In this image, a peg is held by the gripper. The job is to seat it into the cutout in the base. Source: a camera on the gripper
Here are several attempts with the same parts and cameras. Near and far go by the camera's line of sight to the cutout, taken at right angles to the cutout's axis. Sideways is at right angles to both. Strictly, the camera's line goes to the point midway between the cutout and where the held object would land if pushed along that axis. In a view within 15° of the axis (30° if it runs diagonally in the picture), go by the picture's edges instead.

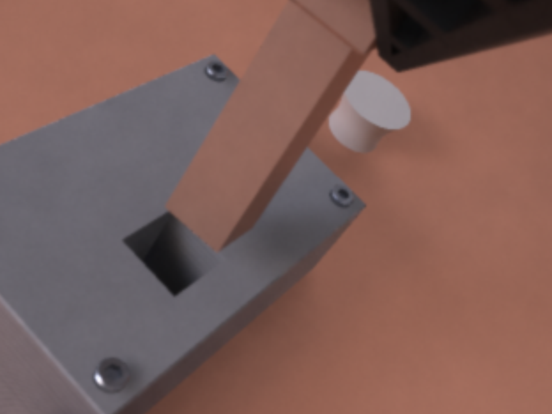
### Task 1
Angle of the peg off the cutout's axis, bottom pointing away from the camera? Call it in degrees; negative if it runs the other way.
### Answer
-13
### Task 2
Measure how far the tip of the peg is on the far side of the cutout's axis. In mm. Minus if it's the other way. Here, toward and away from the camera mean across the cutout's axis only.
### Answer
2.4
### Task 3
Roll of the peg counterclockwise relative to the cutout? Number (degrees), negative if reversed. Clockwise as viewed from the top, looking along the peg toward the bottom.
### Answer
3
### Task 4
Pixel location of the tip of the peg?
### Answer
(209, 218)
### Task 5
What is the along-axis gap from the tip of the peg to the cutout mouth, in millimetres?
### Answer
10.5 mm

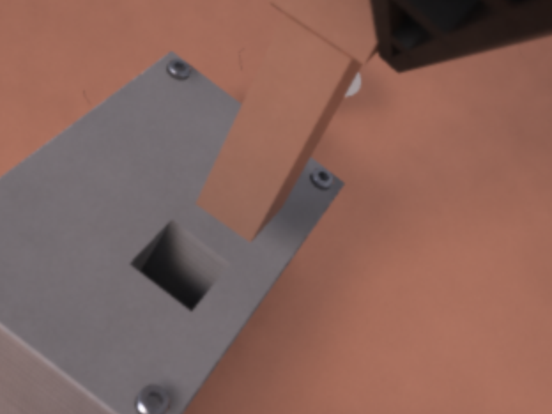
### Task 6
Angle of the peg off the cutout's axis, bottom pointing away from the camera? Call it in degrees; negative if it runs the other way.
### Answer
-3
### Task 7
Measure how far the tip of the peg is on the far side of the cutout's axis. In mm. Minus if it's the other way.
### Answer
11.0
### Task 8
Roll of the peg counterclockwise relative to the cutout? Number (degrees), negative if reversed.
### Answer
-2
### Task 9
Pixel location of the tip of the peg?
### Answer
(239, 206)
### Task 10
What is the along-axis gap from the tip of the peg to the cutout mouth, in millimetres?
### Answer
11.6 mm

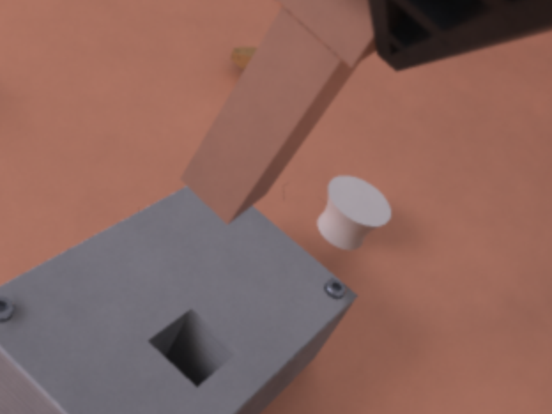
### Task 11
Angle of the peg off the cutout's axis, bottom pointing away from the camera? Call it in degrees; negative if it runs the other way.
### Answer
7
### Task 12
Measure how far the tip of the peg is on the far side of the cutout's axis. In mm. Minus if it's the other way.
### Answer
4.3
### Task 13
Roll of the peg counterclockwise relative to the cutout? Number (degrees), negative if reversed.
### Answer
3
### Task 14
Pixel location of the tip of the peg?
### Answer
(223, 187)
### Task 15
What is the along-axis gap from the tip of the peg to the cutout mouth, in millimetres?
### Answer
41.3 mm

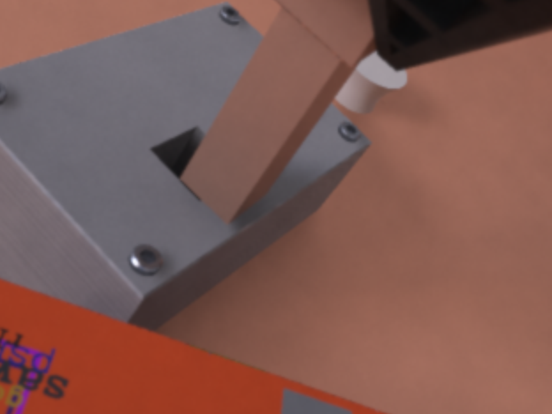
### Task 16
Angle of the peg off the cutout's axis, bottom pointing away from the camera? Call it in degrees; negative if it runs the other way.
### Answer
3
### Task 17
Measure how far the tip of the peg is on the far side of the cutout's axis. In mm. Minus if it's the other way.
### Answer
-4.4
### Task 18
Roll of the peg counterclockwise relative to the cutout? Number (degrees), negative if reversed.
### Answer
3
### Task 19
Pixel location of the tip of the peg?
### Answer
(223, 187)
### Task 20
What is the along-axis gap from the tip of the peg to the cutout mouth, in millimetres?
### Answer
1.6 mm

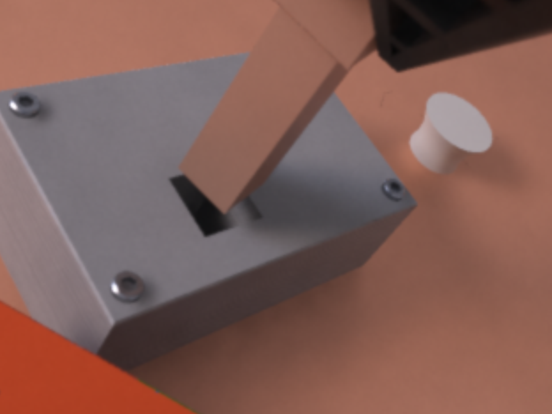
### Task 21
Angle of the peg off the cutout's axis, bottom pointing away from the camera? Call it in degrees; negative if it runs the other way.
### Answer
2
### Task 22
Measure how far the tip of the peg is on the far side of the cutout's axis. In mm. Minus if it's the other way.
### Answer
1.6
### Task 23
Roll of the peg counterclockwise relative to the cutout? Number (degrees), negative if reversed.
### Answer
17
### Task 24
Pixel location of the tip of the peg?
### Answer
(221, 176)
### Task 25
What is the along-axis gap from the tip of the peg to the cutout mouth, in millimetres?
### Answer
4.8 mm

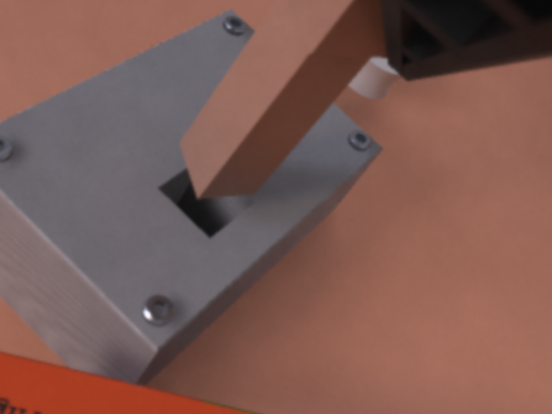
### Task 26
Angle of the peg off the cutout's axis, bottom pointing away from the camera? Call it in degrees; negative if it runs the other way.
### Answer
1
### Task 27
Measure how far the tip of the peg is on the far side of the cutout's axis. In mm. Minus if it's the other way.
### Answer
1.7
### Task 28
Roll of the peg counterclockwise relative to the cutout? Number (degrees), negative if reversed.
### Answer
-29
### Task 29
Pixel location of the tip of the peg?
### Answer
(216, 169)
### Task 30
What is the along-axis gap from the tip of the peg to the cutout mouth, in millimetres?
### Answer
6.7 mm

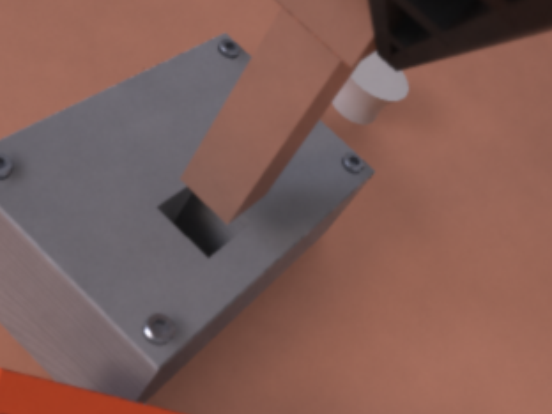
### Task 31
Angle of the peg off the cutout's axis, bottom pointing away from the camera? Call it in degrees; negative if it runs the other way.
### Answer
0
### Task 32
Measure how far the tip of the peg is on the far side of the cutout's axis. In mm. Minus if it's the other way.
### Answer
0.0
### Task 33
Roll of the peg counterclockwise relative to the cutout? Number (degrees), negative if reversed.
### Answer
0
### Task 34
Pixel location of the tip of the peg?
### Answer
(223, 187)
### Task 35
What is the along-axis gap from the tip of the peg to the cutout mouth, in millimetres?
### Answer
10.0 mm

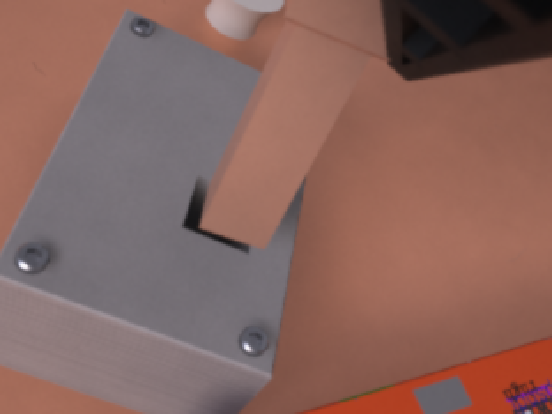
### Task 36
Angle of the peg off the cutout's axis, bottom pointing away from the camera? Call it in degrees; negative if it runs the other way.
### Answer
-7
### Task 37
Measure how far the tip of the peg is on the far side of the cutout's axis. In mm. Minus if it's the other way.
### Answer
-9.3
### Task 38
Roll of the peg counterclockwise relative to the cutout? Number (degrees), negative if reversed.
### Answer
1
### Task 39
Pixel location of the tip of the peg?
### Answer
(235, 217)
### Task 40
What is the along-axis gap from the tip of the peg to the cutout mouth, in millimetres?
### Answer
11.4 mm
